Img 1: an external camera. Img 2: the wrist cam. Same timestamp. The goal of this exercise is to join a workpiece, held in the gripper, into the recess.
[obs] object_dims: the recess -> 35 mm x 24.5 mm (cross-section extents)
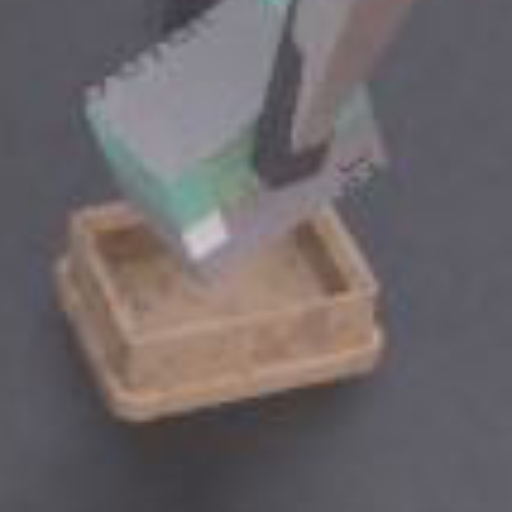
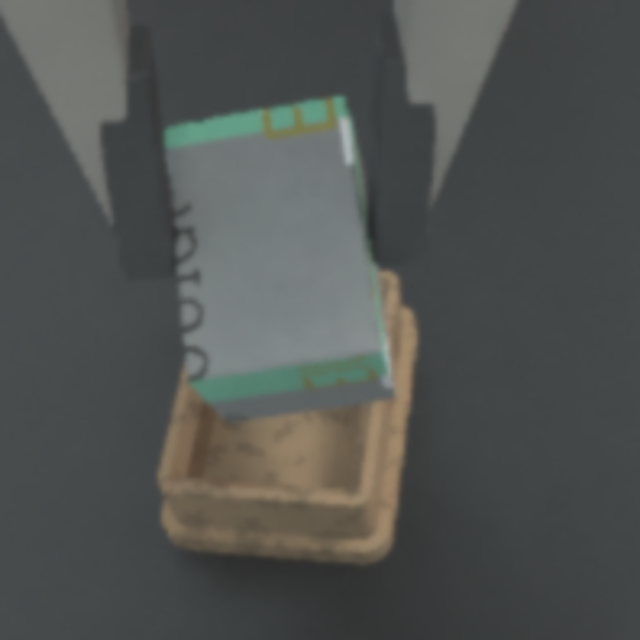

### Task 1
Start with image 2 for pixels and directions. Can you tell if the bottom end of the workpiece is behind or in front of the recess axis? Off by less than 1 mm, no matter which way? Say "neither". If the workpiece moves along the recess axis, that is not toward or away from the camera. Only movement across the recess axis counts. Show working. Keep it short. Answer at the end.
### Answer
Image 2: leading end at x=298, y=295, recess at x=282, y=376
Image 1: leading end at x=254, y=184, recess at x=222, y=252
Let g be the gap along the axis, d the offset away from image 2's camera, and s the offset to the right in image 2
s ≈ 4.9 mm
In image 2 it looks 10.5 mm out along the axis: 0.57 g + 0.82 d - 0.02 s = 10.5
In image 1 it looks 3.8 mm across the axis (right is positive): 0.72 d + 0.7 s = 3.8
Solving: g = 17.9 mm, d = 0.5 mm
So: neither

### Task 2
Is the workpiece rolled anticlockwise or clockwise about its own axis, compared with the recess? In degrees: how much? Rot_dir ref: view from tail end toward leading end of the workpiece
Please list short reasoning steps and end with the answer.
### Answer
Across its leading end, its midline runs from x=220, y=308 to x=377, y=283
Matched to the recess, that would run from x=220, y=291 to x=377, y=300
So it's rolled about 12° anticlockwise
So: 12° anticlockwise

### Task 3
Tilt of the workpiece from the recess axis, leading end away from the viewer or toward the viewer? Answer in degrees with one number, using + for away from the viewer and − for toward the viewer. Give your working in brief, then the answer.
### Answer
Leading end at x=298, y=295
20 mm back along its center line: x=275, y=248
If it were straight, that would be at x=277, y=201
The difference has a component of 39.0 px toward the viewer
At about 5.85 px/mm, that's 39.0 / 5.85 = 6.7 mm
Its tail end leans asin(6.7 / 20) = 20° that way, so its leading end points away from the viewer
So: 20

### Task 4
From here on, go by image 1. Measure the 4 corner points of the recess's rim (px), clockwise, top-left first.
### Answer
x=94, y=223, x=296, y=183, x=353, y=282, x=144, y=325

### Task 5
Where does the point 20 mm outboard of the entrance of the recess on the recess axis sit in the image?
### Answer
x=232, y=157

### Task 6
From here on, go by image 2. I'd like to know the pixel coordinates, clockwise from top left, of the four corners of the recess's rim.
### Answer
x=225, y=283, x=375, y=288, x=347, y=482, x=183, y=471

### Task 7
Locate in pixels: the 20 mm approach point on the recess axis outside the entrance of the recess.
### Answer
x=262, y=297

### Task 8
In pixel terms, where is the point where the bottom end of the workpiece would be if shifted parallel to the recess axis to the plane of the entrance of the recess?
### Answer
x=313, y=366

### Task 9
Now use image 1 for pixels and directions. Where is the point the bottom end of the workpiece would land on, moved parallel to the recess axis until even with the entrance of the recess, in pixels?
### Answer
x=245, y=268
